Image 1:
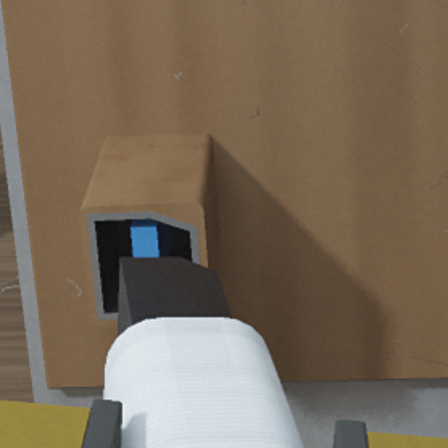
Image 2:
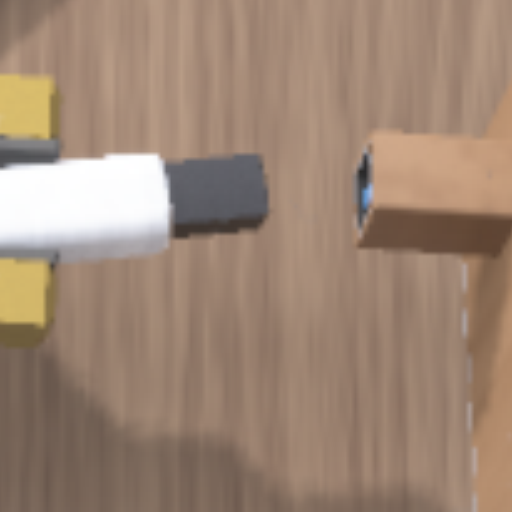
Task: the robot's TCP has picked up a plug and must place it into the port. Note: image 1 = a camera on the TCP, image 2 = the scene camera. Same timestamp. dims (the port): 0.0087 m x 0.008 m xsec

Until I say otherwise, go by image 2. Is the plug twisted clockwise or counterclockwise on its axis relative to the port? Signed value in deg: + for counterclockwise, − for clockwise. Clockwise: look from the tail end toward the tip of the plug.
-7

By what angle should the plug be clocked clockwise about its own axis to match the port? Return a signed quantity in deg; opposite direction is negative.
-7

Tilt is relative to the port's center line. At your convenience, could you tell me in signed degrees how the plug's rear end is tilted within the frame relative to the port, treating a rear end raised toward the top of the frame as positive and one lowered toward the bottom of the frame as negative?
-9°

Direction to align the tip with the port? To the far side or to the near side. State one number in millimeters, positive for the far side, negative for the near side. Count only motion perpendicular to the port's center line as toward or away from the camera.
4.0

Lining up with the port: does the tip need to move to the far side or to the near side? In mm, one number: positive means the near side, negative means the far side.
-4.0

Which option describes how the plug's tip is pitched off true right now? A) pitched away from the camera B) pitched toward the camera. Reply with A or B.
A
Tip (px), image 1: [166, 304]
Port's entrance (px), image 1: [145, 265]
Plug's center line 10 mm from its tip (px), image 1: [182, 370]
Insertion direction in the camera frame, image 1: [0.10, -0.30, 0.95]
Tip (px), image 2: [259, 193]
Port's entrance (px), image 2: [363, 189]
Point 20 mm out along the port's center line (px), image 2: [195, 178]
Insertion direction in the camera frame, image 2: [1.00, 0.07, -0.04]
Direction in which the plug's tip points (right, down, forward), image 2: [0.99, -0.10, 0.05]
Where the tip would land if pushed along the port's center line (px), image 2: [369, 200]
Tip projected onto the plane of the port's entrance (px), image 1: [178, 232]

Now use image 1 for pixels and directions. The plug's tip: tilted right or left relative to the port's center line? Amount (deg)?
10° left

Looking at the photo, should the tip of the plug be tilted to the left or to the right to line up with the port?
To the right.

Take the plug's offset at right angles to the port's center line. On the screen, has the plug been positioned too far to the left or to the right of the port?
It has been positioned too far to the right.

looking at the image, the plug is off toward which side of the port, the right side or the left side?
the right side

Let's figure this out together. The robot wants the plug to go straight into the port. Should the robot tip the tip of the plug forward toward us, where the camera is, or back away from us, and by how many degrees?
Forward toward us, 3 degrees.

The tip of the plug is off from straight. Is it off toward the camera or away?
away
